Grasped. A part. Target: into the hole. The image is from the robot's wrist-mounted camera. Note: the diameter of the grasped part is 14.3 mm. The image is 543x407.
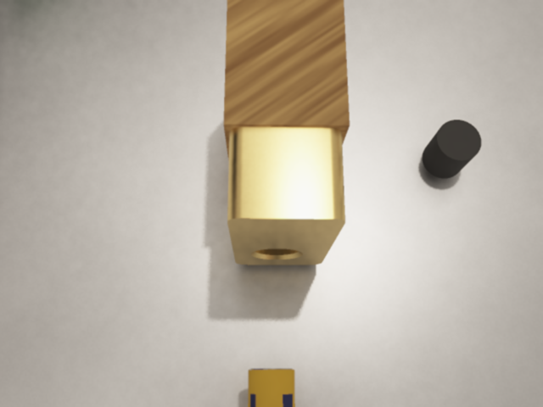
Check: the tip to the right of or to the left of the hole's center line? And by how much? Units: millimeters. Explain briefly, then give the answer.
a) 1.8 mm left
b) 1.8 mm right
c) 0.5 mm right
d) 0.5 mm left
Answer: Tip at (271, 368), hole at (276, 254)
Gap along the axis ≈ 36.4 mm
Pushed straight in, it lands at (271, 253)
Its miss has a component of 5.3 px to the left
Scale that way ≈ 3.02 px/mm
Offset = 5.3 / 3.02 = 1.8 mm
Answer: a
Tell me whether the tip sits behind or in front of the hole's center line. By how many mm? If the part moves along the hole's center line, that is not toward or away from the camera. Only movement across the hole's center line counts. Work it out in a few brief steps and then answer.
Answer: Tip at (271, 368), hole at (276, 254)
Gap along the axis ≈ 36.4 mm
Pushed straight in, it lands at (271, 253)
Its miss has a component of 1.1 px toward the viewer
Scale that way ≈ 0.64 px/mm
Offset = 1.1 / 0.64 = 1.7 mm
Answer: in front, 1.7 mm
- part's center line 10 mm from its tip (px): (271, 403)
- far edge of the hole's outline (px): (276, 258)
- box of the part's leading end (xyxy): [248, 368, 294, 368]
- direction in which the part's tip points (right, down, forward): [0.00, -0.95, 0.30]
